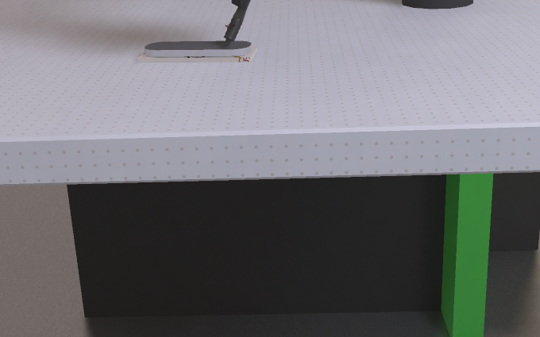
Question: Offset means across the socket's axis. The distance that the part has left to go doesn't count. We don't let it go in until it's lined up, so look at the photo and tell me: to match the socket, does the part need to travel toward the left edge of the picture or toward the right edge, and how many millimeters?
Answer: Toward the left edge, 6.1 mm

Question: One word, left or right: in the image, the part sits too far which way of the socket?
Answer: right

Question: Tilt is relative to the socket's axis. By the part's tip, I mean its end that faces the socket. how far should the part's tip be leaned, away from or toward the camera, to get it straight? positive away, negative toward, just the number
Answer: +21.6°

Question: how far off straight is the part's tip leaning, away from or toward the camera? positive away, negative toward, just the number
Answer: -21.6°

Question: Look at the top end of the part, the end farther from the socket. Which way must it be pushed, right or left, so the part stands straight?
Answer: Left

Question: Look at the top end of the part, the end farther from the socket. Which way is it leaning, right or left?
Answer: Right

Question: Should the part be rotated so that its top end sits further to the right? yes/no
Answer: no
